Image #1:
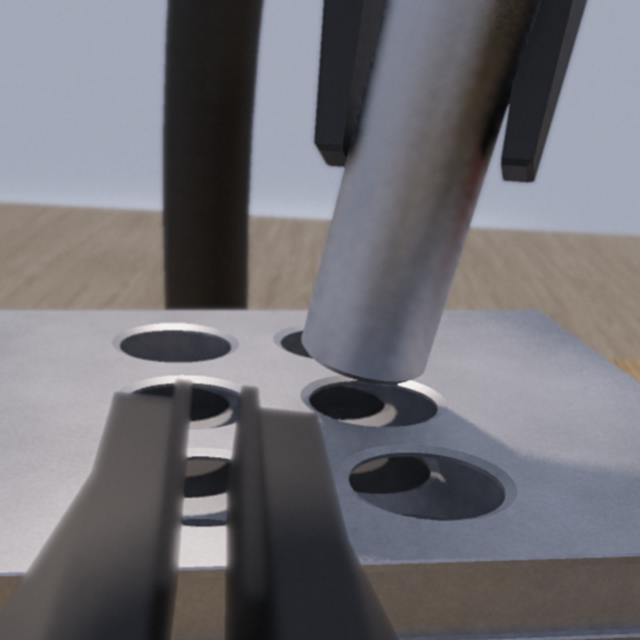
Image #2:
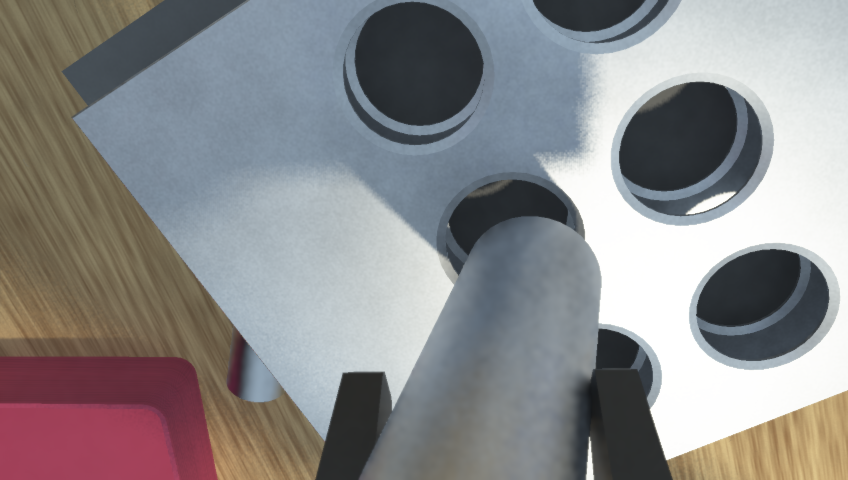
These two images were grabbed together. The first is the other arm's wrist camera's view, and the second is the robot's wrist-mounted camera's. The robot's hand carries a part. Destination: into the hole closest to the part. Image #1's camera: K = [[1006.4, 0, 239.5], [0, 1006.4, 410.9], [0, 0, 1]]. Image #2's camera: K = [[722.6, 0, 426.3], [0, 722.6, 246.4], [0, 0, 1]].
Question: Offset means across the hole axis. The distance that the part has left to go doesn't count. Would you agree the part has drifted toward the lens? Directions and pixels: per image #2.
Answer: No
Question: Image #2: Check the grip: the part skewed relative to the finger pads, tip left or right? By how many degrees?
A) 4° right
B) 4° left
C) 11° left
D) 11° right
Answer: D
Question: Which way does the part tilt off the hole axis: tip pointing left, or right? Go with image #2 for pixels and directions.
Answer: right
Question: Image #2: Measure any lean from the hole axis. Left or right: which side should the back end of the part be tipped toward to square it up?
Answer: Right
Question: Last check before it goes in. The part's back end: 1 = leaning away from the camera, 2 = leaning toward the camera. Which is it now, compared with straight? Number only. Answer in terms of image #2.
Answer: 2
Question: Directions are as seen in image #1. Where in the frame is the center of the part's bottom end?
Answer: (361, 359)
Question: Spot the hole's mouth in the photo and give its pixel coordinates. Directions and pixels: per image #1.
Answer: (373, 398)
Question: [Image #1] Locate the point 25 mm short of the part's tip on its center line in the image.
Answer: (390, 256)
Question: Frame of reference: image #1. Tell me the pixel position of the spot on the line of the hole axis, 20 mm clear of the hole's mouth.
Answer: (380, 313)
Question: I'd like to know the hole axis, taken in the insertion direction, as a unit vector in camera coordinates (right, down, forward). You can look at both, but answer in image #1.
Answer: [-0.03, 0.93, 0.37]
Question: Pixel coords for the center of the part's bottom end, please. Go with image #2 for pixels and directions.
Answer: (533, 275)
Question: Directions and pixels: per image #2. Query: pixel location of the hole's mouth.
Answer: (510, 242)
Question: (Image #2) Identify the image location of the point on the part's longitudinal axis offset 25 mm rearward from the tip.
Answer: (517, 333)
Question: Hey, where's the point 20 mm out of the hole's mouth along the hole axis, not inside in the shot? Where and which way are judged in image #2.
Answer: (514, 283)
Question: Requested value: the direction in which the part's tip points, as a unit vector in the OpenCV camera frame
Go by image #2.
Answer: [0.25, -0.39, 0.89]
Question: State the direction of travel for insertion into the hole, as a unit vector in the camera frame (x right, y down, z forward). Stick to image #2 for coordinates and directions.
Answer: [0.06, -0.41, 0.91]
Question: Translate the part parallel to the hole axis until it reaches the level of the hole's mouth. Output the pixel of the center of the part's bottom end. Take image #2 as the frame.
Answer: (531, 261)
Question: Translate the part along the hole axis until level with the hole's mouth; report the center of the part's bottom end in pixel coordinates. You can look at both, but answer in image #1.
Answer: (358, 389)
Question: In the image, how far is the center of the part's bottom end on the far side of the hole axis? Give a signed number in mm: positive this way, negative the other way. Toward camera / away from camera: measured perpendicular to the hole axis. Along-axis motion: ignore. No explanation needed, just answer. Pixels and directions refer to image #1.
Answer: 5.6
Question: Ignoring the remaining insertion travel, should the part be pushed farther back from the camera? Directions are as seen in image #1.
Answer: No.
